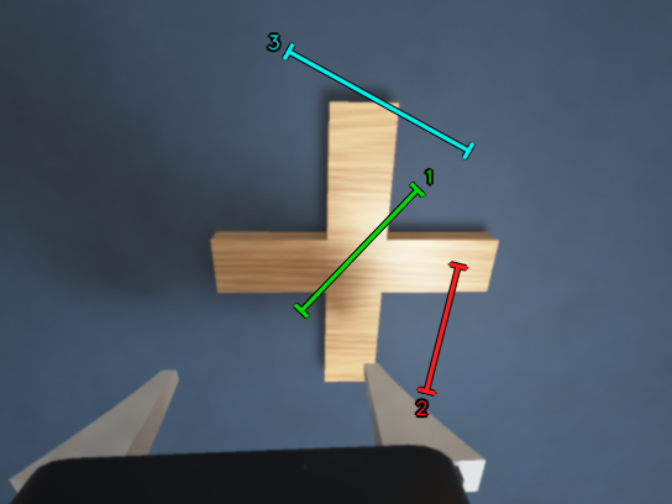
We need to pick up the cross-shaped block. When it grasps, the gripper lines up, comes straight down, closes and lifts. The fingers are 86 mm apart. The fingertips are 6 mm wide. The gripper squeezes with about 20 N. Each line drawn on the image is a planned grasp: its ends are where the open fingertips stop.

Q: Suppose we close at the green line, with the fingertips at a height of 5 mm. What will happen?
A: It's held firmly, and lifts cleanly.
